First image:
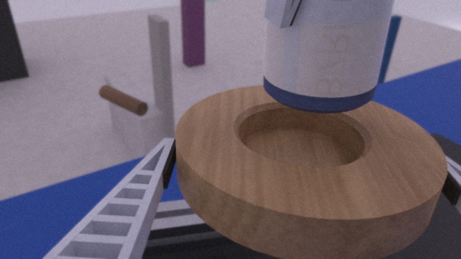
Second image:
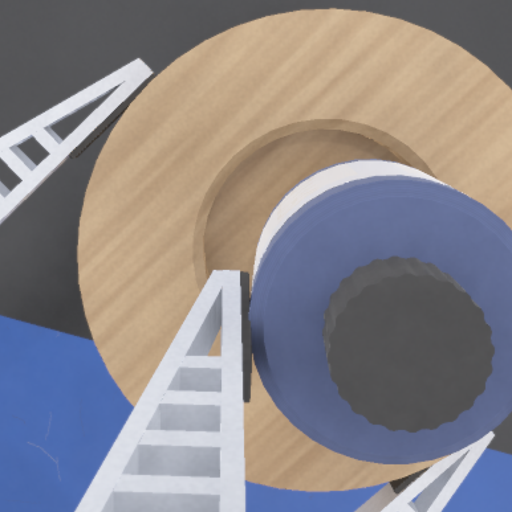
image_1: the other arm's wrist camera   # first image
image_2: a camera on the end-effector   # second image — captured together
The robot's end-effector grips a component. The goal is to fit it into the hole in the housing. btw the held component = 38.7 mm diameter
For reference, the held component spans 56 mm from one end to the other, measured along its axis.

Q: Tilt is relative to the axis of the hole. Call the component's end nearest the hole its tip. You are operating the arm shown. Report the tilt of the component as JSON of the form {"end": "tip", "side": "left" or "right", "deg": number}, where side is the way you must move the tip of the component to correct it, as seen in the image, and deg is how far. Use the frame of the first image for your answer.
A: {"end": "tip", "side": "left", "deg": 2}

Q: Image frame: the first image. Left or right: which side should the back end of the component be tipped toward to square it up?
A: Right

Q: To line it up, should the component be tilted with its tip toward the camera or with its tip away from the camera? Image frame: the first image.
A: Tilt it 3° with its tip toward the camera.

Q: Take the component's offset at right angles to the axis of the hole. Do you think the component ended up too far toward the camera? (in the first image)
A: No

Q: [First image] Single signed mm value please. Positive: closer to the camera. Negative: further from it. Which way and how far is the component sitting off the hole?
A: -4.5

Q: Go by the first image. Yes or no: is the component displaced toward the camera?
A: No

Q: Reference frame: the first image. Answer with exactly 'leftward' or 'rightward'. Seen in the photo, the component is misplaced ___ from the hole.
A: rightward

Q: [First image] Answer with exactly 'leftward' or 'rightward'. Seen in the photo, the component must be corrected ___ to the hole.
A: leftward
